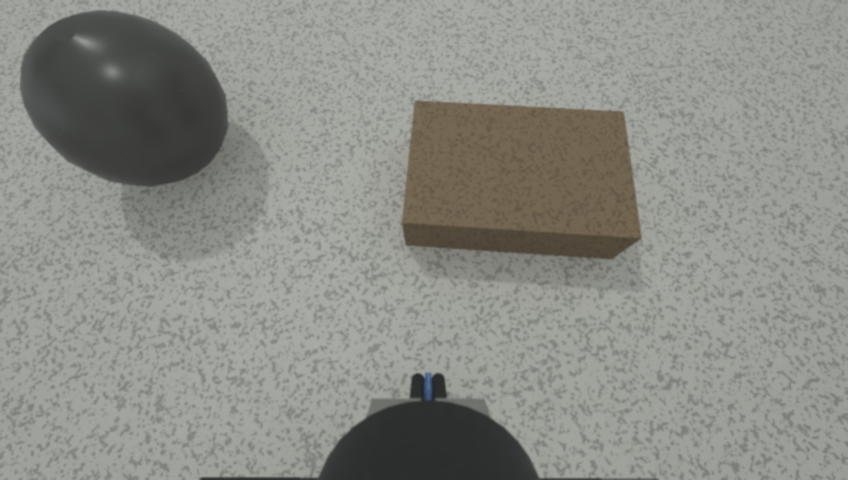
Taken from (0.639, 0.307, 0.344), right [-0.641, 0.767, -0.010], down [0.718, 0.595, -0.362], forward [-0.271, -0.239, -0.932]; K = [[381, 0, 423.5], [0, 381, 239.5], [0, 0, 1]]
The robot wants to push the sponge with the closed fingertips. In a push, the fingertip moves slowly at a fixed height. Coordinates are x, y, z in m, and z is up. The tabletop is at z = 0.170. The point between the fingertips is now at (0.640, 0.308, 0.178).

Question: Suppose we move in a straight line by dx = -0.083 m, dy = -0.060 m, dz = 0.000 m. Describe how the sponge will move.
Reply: It slides, and turns clockwise by about 35° (seen from above).
